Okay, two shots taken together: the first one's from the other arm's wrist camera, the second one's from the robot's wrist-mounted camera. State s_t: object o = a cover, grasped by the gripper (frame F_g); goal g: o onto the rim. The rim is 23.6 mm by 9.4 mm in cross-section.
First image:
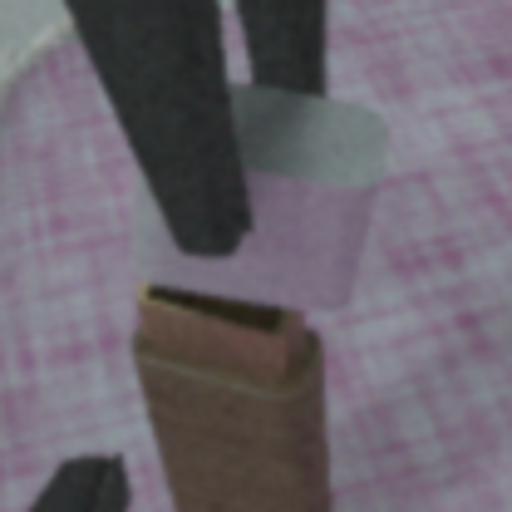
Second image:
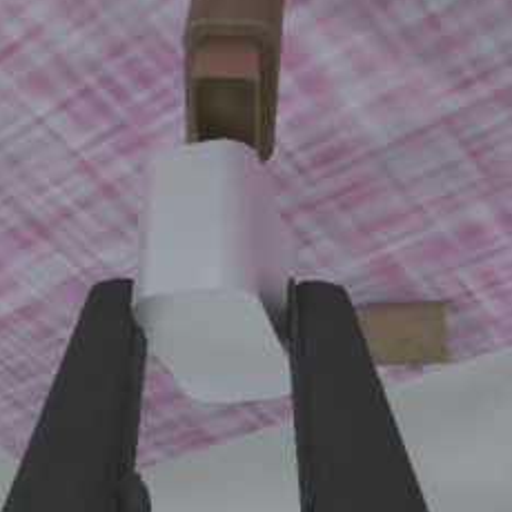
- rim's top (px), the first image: (217, 294)
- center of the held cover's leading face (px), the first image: (244, 256)
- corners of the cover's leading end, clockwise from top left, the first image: (147, 197), (357, 235), (349, 320), (122, 280)
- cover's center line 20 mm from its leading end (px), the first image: (262, 146)
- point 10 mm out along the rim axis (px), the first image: (210, 246)
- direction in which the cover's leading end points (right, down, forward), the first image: [-0.20, 0.64, 0.75]
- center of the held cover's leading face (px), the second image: (220, 208)
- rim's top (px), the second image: (224, 141)
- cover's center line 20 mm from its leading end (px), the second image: (219, 330)
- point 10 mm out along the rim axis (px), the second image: (218, 186)
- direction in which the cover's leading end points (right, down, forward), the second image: [0.05, -0.78, 0.63]
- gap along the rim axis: 9 mm
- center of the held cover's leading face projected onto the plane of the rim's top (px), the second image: (226, 166)
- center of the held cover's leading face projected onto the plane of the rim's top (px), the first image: (249, 301)
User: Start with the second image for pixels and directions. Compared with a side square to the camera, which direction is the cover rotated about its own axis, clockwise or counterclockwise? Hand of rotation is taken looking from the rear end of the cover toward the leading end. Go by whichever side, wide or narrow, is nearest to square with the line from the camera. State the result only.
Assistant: counterclockwise
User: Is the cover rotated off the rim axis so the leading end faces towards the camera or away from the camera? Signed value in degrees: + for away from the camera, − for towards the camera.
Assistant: -10
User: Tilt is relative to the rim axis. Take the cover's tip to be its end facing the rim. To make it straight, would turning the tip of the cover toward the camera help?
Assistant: No
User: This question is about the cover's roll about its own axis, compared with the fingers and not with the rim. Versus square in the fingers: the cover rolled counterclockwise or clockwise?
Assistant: counterclockwise
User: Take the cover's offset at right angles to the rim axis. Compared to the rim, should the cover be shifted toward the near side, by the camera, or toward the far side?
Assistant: Toward the near side, 5 mm.
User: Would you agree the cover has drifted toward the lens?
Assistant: No
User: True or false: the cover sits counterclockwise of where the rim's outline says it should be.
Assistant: True.
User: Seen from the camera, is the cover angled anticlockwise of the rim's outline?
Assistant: Yes
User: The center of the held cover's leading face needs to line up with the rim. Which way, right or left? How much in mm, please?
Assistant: left, 1 mm
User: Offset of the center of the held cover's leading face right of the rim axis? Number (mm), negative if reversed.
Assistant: 1
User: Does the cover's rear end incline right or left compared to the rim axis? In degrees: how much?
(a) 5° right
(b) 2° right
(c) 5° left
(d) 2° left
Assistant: a
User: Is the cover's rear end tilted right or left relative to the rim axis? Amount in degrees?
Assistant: right, 5°
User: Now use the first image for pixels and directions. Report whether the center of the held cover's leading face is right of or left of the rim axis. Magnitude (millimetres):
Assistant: right, 4 mm
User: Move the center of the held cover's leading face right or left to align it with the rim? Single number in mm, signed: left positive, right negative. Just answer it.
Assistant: 4
